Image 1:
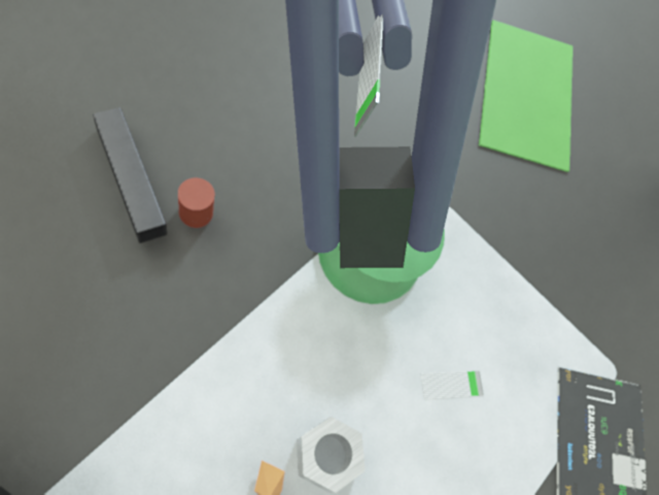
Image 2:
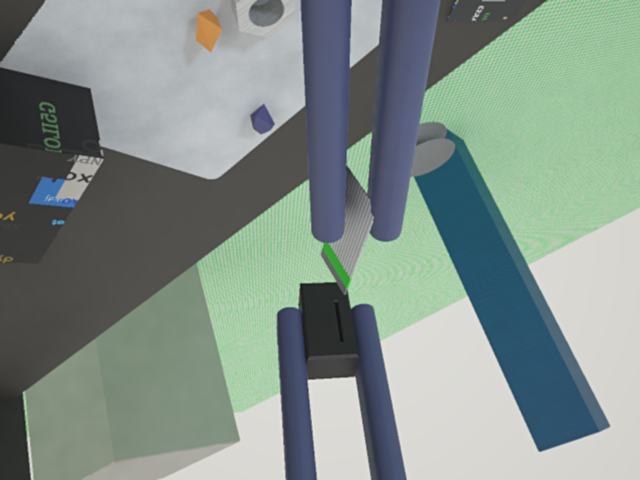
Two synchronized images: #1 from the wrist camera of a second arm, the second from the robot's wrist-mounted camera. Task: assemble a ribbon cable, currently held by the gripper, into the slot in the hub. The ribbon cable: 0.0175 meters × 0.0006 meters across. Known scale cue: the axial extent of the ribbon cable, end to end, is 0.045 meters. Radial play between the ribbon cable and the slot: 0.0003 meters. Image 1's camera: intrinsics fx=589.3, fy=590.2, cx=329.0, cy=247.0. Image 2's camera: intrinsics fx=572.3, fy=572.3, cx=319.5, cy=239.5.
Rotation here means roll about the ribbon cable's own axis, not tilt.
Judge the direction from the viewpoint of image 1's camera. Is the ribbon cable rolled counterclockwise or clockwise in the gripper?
Clockwise
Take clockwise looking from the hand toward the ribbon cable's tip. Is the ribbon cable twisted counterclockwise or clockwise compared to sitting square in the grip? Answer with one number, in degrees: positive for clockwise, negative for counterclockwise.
-27
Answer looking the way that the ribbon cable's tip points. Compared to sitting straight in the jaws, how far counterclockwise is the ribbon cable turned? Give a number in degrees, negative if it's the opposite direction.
27
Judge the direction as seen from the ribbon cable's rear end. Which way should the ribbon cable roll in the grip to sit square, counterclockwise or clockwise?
Clockwise
